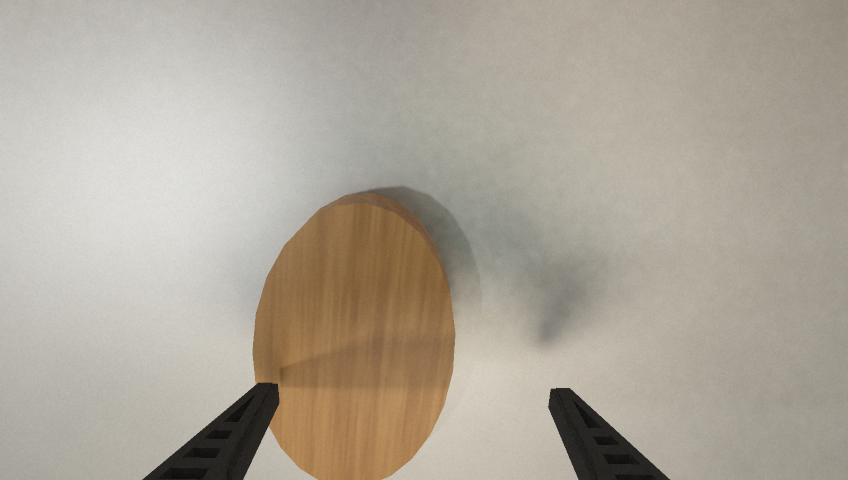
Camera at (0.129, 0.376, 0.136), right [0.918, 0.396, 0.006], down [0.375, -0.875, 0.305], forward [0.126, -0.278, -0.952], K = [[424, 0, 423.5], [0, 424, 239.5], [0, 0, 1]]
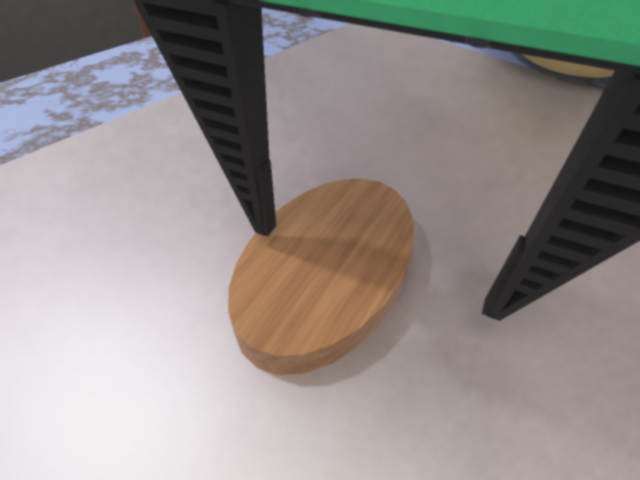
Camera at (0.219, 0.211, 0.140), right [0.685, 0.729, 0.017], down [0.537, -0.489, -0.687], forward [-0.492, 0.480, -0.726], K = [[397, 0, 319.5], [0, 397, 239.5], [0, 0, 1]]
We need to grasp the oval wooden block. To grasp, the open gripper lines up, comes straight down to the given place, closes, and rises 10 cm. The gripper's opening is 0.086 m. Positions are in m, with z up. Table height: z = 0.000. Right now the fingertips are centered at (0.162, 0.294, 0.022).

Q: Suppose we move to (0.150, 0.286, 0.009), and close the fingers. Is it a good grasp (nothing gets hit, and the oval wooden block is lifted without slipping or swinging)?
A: Yes

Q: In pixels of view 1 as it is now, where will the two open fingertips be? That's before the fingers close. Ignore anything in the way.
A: (251, 375) and (498, 379)

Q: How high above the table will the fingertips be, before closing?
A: 0.009 m

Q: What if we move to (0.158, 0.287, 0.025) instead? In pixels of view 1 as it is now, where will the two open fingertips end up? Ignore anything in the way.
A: (257, 410) and (530, 415)

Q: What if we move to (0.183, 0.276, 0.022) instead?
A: (324, 455) and (579, 459)
